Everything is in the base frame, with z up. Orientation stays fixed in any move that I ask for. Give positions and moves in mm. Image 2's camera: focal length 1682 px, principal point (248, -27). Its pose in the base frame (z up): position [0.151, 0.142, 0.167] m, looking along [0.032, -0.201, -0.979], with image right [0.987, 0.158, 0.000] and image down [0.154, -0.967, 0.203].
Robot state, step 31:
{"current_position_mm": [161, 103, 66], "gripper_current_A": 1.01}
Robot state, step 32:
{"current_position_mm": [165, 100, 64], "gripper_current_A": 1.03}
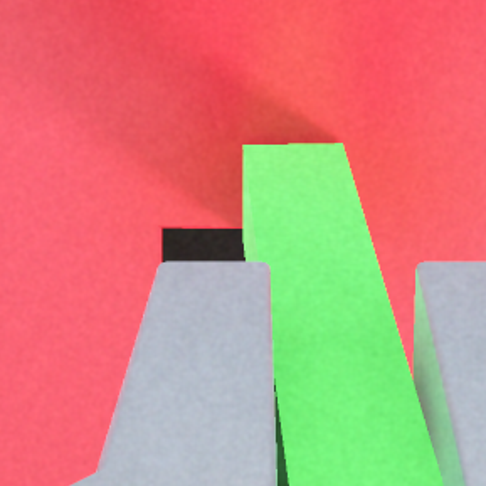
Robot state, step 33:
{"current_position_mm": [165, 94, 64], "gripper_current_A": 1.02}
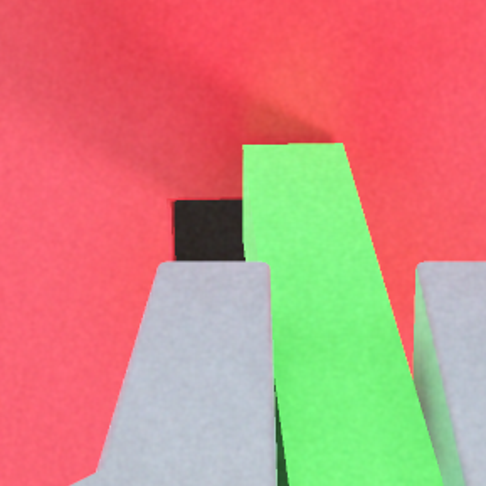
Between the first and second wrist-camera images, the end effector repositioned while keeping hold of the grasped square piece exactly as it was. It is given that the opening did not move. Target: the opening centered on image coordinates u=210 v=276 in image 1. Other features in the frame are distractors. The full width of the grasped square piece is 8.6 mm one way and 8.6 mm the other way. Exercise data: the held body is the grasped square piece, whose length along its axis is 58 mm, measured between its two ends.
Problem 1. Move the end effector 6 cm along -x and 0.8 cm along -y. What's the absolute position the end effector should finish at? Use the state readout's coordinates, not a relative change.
[105, 86, 64]

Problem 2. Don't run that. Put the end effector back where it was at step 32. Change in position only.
[0, 6, 0]
